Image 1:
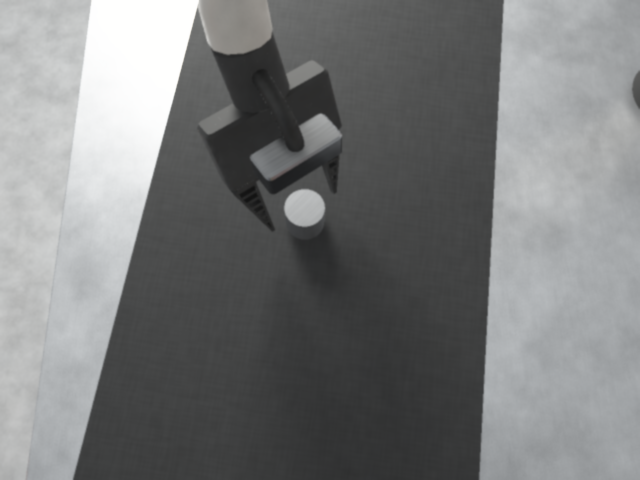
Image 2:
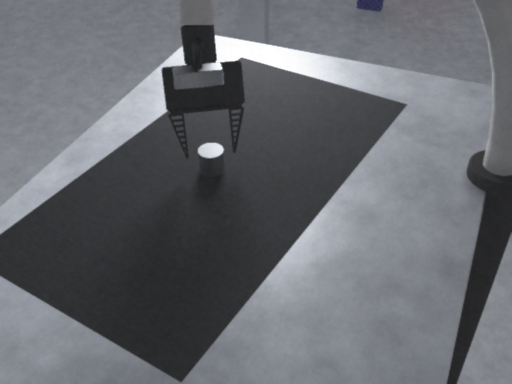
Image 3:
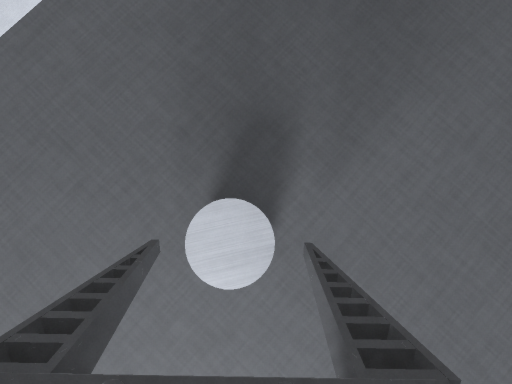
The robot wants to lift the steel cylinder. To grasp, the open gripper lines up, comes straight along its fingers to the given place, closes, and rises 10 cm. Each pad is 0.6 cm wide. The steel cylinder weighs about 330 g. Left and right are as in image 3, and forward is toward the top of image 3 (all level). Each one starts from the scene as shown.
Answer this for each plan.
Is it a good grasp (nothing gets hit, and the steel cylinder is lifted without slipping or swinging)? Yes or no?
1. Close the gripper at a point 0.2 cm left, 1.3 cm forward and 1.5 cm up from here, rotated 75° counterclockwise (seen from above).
No
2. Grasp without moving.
Yes
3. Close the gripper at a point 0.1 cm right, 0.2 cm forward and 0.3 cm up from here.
Yes
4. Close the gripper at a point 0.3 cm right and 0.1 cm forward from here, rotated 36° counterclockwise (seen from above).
Yes
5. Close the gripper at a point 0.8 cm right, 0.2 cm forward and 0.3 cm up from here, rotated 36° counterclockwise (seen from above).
Yes
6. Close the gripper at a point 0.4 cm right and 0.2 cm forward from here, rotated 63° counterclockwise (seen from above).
Yes
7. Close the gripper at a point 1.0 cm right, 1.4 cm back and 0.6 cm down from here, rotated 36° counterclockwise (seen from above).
No
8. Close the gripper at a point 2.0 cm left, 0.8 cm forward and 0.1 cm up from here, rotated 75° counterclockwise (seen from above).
No
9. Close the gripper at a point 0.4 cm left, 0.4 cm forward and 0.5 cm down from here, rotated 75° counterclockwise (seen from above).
Yes
